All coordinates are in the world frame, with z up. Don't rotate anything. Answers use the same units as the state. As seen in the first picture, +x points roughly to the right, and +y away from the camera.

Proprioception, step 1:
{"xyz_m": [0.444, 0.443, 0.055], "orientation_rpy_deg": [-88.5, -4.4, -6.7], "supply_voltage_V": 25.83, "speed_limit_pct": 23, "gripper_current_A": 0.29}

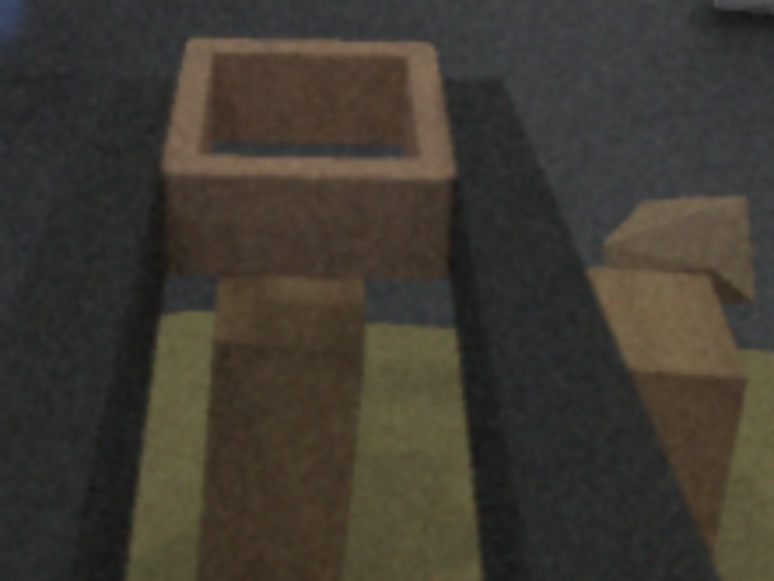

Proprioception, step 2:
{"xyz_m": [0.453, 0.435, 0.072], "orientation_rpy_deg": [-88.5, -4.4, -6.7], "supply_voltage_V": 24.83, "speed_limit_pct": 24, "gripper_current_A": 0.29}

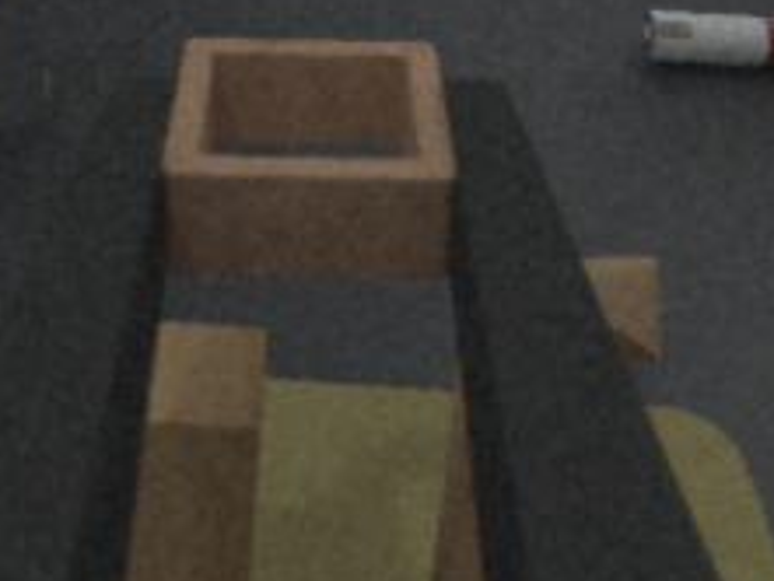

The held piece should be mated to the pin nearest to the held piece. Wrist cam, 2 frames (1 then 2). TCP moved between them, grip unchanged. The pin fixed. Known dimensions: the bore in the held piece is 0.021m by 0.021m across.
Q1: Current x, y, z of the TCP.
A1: [0.453, 0.435, 0.072]

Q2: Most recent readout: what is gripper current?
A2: 0.29 A

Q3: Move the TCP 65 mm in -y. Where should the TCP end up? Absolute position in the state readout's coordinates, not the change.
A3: [0.453, 0.370, 0.072]

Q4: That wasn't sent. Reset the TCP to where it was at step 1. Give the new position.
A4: [0.444, 0.443, 0.055]
